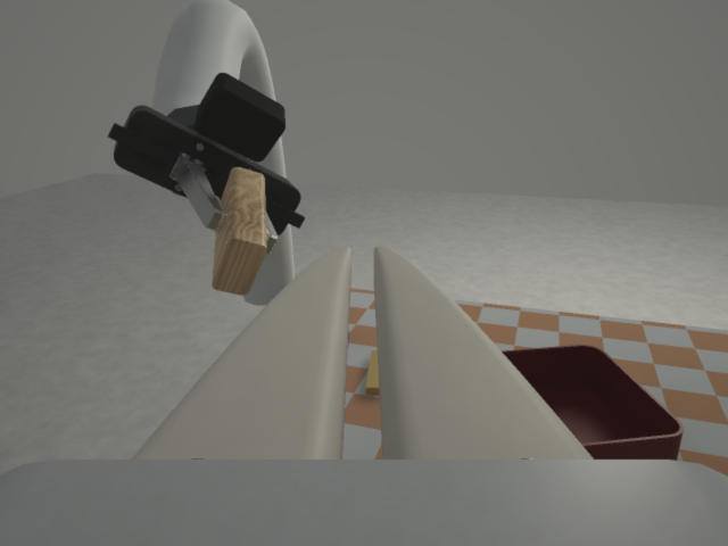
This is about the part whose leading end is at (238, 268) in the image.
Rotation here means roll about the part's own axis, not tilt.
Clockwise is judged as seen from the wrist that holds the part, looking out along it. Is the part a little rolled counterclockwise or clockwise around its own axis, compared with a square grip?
Clockwise

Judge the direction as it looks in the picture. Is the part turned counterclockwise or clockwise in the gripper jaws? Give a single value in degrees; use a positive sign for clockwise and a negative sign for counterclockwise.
-12

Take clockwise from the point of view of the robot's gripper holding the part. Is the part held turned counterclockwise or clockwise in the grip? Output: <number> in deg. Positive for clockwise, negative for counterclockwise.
12
